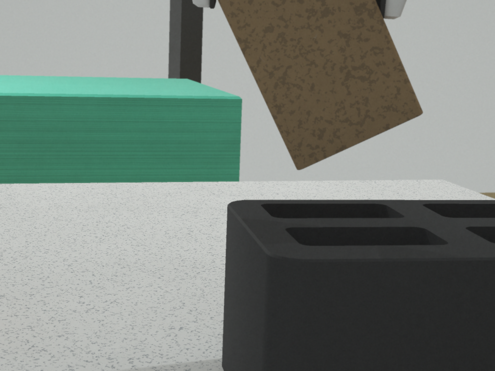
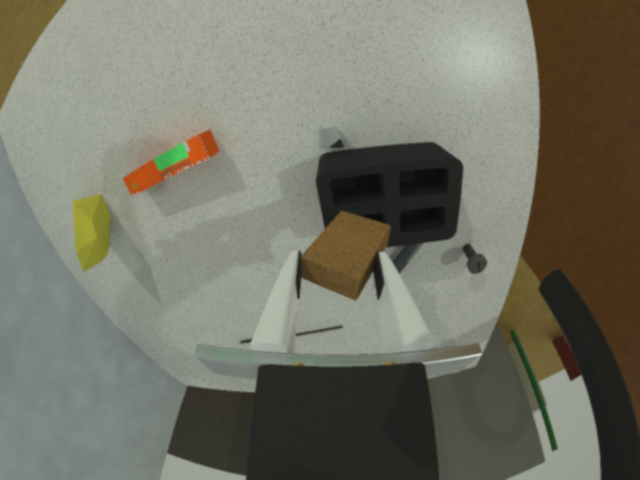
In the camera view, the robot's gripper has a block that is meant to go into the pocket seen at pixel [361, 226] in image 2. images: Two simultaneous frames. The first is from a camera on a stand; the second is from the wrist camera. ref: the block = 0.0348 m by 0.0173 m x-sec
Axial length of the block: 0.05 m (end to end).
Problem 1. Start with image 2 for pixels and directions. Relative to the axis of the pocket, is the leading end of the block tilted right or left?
right
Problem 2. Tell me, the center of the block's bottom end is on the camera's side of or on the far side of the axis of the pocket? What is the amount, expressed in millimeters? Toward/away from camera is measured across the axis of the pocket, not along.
camera's side, 14 mm
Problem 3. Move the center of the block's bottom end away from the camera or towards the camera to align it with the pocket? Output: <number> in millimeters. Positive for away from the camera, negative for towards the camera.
14
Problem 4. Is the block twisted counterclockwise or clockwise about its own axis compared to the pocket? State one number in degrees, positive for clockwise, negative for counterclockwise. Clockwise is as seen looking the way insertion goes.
10
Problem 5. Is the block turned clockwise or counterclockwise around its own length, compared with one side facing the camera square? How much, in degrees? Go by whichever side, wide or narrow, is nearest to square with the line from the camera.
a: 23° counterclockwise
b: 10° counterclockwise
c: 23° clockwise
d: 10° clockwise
a
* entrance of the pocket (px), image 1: (365, 235)
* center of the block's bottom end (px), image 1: (356, 135)
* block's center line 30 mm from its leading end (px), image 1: (309, 30)
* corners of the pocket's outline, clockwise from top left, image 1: (282, 227), (422, 226), (452, 244), (301, 246)
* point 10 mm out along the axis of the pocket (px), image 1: (367, 196)
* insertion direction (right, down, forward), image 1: [-0.04, 0.98, 0.17]
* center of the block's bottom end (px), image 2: (363, 228)
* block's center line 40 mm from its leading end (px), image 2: (336, 267)
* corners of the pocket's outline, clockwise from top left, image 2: (335, 218), (385, 212), (386, 234), (338, 240)
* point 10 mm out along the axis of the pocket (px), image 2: (363, 234)
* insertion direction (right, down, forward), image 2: [0.04, -0.58, 0.82]
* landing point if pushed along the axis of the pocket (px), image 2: (360, 211)
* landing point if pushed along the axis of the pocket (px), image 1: (350, 224)
